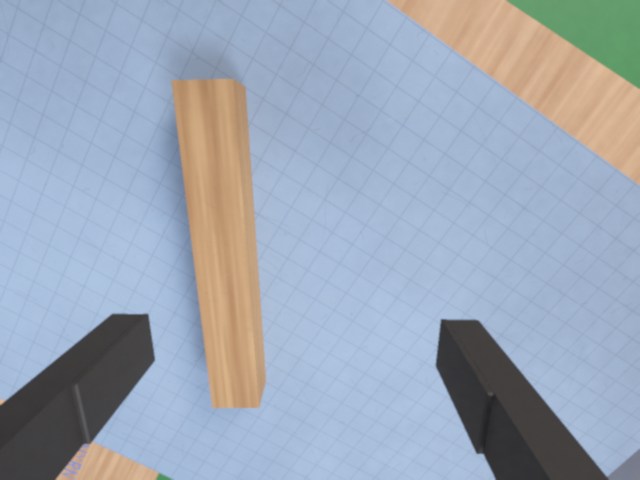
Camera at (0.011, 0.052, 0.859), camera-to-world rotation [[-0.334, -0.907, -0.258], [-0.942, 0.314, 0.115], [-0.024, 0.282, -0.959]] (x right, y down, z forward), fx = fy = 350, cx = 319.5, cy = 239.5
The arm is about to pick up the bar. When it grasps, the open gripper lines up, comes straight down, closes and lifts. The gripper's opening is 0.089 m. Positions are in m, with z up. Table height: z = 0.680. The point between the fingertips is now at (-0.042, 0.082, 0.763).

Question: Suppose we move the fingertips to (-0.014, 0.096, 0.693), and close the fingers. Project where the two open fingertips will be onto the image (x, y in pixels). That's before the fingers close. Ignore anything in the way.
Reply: (170, 217) and (351, 220)

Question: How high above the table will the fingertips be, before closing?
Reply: 0.013 m

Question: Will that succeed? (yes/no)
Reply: yes

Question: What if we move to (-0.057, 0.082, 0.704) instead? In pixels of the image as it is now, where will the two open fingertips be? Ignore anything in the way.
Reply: (224, 294) and (407, 297)

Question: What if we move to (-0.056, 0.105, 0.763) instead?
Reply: (108, 390) and (377, 396)

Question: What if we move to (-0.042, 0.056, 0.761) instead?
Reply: (232, 308) and (519, 312)

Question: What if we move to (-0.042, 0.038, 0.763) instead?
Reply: (282, 296) and (583, 300)

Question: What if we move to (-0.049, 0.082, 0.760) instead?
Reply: (166, 347) and (439, 352)

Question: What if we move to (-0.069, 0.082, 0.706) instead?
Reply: (233, 318) and (416, 321)

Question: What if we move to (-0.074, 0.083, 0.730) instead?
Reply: (221, 357) and (430, 361)
